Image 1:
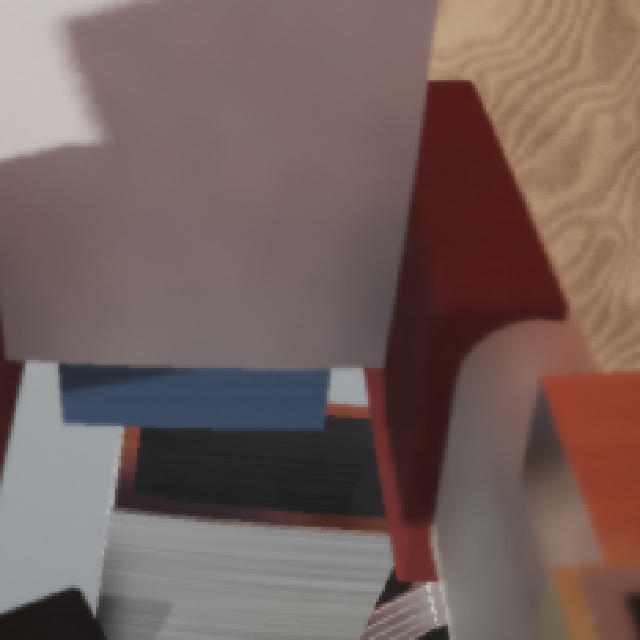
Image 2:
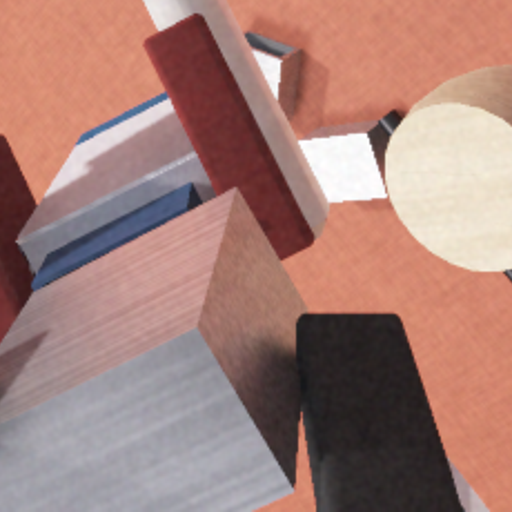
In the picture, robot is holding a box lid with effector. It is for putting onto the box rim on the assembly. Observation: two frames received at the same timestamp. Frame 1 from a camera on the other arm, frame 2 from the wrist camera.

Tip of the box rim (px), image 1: (194, 381)
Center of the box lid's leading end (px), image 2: (168, 298)
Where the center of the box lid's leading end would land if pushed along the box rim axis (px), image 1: (268, 380)
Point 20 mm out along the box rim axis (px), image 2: (107, 356)
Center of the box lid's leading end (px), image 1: (262, 457)
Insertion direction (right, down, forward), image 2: [0.05, -0.09, 0.99]
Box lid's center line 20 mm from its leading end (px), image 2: (134, 393)
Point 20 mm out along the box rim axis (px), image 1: (191, 509)
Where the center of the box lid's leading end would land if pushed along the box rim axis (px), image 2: (175, 262)
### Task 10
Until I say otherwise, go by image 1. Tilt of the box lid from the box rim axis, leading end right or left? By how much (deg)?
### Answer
6° right
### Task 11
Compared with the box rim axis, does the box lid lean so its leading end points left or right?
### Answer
Right
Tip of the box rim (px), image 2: (128, 284)
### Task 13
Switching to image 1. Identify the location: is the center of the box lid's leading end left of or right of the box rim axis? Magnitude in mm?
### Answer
6.3 mm right
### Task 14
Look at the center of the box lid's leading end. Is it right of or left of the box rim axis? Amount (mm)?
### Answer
6.3 mm right
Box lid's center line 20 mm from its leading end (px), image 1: (232, 565)
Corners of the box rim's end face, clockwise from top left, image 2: (30, 285), (186, 207), (227, 283), (71, 360)
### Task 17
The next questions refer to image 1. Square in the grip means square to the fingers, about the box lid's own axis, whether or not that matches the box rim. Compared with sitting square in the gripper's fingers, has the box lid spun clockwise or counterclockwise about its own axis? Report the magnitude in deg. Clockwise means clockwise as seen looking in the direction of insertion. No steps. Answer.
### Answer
30° counterclockwise
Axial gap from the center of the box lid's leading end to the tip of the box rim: 11.4 mm
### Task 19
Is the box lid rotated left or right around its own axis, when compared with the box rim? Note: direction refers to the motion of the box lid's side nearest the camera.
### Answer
Left
